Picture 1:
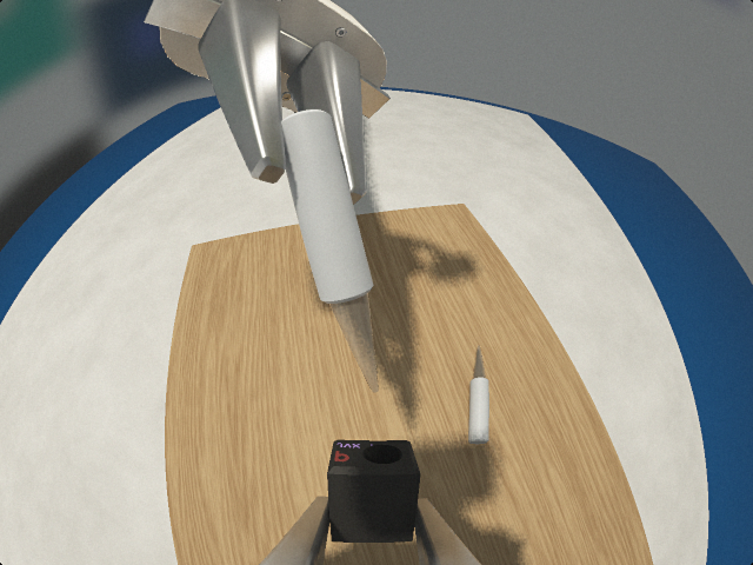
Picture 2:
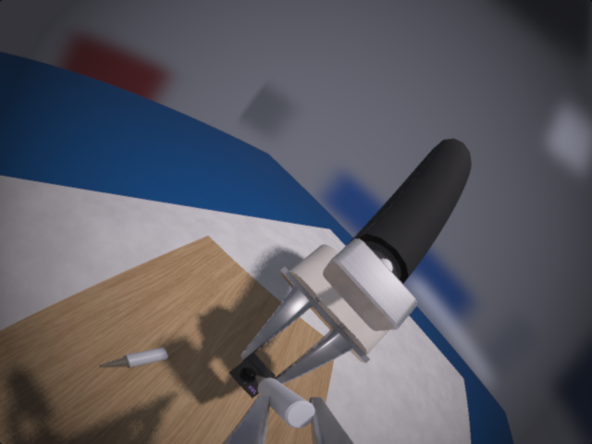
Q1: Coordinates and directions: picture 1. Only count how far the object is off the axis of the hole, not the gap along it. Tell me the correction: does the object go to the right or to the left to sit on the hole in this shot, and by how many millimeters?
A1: To the right, 3.0 millimeters

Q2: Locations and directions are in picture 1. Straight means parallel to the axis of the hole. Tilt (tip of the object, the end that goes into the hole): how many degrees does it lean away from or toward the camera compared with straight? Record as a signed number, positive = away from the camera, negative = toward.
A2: 16°

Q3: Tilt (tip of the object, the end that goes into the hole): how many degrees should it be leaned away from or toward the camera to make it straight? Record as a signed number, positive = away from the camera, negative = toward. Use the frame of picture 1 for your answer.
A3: -16°

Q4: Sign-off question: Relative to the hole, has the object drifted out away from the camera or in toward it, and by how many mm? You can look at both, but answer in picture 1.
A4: In toward the camera, 12.7 mm

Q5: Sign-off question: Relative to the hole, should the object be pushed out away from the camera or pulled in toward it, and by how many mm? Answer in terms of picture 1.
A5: Out away from the camera, 12.7 mm

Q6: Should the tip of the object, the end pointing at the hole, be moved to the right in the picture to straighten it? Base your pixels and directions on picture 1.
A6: No

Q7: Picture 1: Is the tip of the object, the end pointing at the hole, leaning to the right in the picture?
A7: Yes
